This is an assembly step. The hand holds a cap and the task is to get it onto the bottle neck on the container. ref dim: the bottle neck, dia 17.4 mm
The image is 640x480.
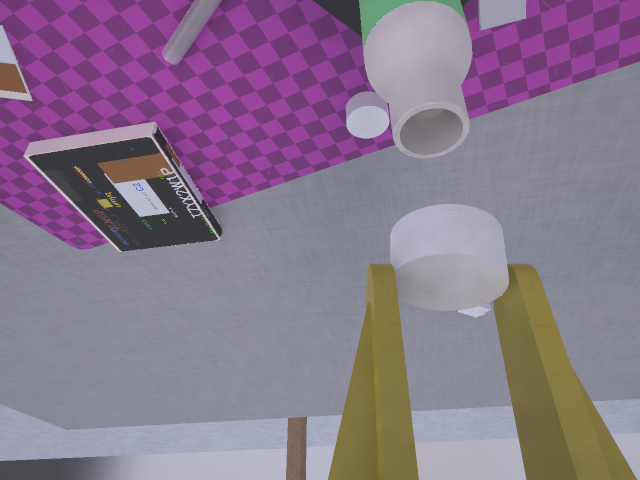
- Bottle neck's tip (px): (431, 132)
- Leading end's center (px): (445, 236)
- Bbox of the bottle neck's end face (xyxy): [393, 102, 470, 159]
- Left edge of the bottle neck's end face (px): (393, 141)
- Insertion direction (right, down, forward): [0.00, -0.83, 0.56]
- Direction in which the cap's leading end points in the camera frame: [0.10, -0.83, 0.55]
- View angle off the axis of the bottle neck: 45°
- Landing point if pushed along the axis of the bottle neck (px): (428, 144)
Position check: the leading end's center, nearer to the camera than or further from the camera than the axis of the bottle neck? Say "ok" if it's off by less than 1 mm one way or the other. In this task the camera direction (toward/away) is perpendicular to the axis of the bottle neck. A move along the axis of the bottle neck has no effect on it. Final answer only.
Further
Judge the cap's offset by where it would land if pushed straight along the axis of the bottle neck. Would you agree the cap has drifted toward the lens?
No
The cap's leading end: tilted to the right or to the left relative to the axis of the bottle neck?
Right
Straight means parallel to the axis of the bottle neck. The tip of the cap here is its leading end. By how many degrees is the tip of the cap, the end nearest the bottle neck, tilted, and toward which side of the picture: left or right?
6° to the right
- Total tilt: 6°
